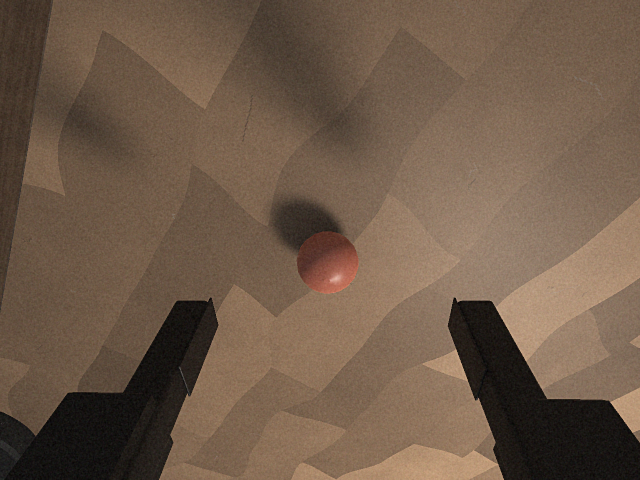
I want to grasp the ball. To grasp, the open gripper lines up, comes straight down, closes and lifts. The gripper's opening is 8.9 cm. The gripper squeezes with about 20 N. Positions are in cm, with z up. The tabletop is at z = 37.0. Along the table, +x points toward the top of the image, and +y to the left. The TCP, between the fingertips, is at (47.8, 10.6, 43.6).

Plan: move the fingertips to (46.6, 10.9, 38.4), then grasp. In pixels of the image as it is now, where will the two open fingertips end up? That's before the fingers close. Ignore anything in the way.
(242, 260) and (412, 259)

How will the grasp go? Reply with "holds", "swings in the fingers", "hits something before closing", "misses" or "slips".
holds

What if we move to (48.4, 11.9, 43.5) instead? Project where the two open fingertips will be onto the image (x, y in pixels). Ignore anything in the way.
(180, 296) and (416, 296)

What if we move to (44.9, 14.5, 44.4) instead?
(127, 375) and (343, 377)

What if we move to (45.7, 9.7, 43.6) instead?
(245, 350) and (463, 352)

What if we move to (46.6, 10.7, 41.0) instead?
(235, 291) and (428, 291)

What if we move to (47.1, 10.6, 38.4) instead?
(246, 253) and (419, 252)

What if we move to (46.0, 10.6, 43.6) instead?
(222, 344) and (441, 346)

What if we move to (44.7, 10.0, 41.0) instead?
(252, 324) and (435, 324)
